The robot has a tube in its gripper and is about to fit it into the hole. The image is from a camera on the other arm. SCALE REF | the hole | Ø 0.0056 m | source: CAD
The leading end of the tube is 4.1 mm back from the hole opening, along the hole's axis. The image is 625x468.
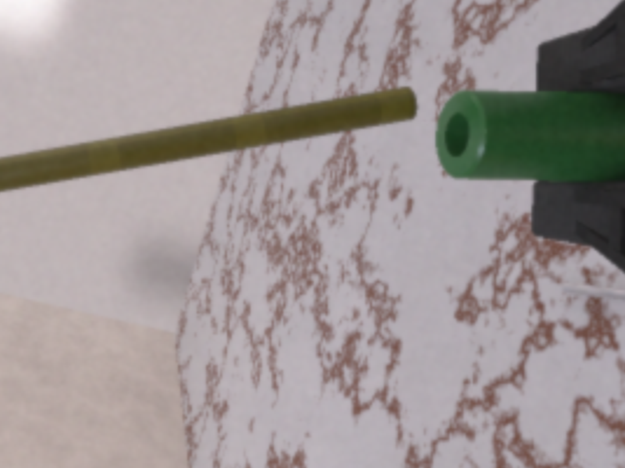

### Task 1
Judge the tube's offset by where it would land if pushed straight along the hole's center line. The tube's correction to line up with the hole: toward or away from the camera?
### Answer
Toward
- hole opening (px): (456,134)
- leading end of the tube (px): (408,103)
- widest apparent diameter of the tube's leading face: 34 px
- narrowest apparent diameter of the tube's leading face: 16 px
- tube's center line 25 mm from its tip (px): (220,136)
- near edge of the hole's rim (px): (469,135)
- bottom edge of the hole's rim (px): (454,157)
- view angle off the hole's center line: 61°
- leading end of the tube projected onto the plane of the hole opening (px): (439,103)
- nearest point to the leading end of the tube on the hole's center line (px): (423,134)
